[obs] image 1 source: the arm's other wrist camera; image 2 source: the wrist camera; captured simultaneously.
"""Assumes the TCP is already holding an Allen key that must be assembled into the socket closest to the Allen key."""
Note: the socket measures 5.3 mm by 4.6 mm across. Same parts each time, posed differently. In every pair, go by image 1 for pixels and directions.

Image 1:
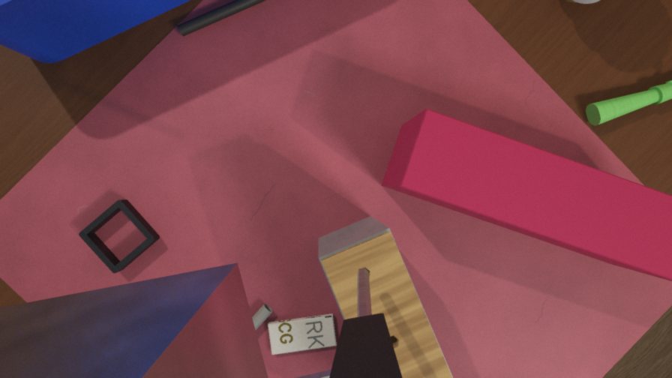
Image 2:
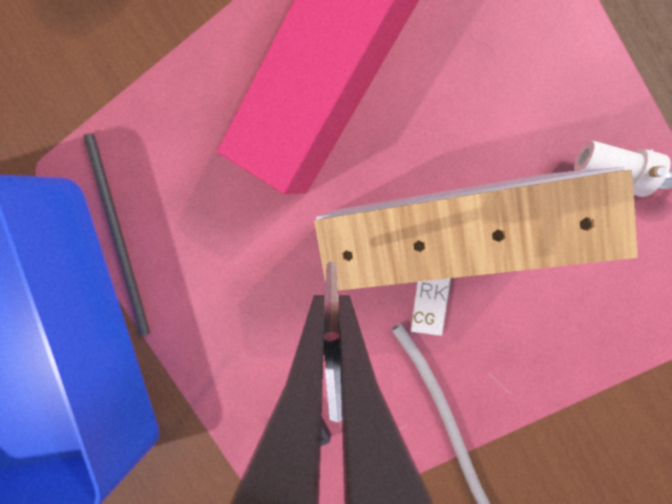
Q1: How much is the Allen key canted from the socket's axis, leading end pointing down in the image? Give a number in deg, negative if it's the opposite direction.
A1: -15
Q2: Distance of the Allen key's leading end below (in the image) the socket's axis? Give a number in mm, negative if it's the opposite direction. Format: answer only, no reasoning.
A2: -3
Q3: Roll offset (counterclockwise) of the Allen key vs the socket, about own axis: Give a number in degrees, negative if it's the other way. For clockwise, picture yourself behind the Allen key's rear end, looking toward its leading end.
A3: -7

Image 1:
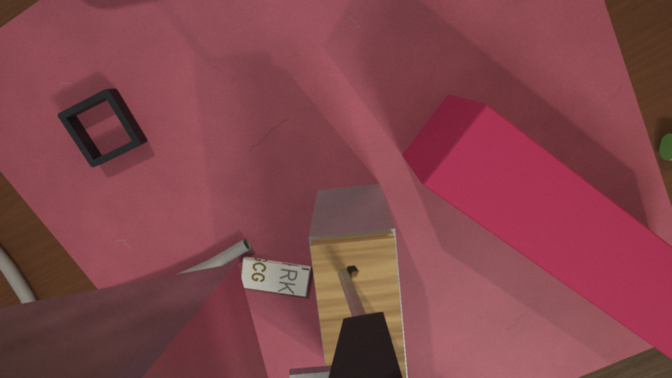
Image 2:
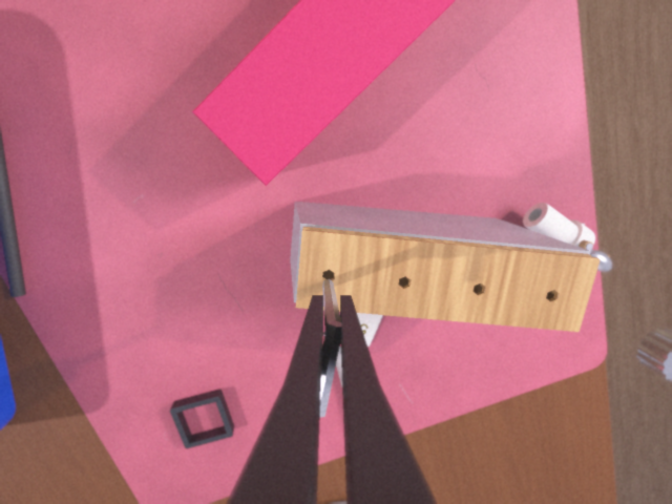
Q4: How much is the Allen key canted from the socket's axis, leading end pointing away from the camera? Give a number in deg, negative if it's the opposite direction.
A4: +1
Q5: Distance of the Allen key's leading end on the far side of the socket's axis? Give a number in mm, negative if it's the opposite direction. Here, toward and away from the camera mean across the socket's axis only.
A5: 0
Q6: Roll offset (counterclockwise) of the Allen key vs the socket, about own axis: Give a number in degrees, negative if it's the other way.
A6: -6

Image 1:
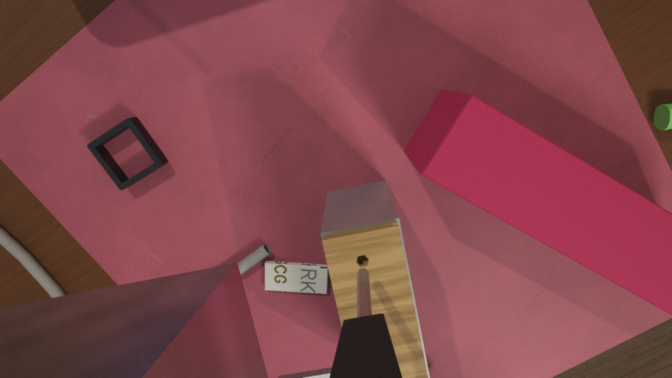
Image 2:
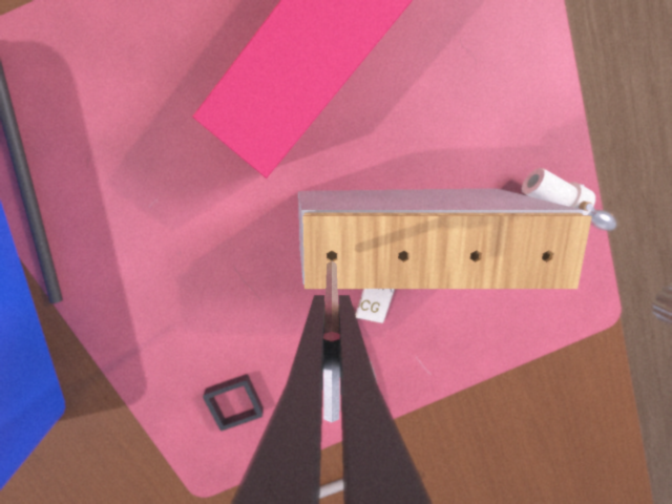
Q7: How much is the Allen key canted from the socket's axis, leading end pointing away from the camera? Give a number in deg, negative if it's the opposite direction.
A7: 0
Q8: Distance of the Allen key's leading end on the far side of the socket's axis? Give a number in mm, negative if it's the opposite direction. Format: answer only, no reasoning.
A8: 0
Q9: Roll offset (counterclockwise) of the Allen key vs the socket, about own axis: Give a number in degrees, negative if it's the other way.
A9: 0

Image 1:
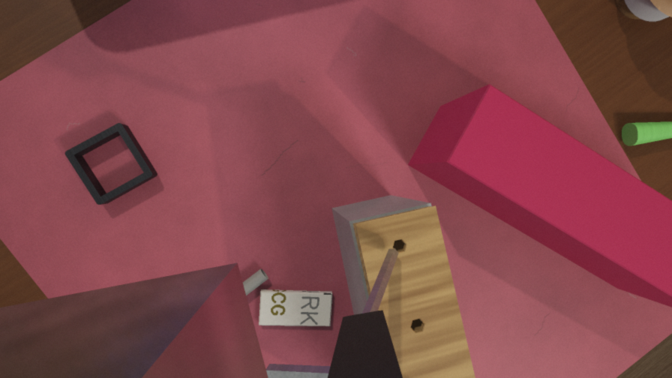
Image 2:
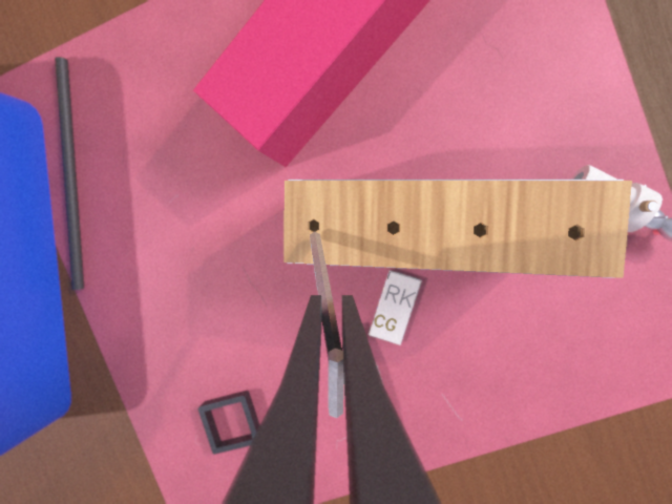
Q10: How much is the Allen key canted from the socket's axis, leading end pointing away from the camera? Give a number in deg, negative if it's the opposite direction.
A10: +17
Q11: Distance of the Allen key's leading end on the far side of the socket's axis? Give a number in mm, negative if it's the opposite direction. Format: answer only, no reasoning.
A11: -2
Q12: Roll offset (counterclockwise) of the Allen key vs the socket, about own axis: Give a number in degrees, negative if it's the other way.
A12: 0
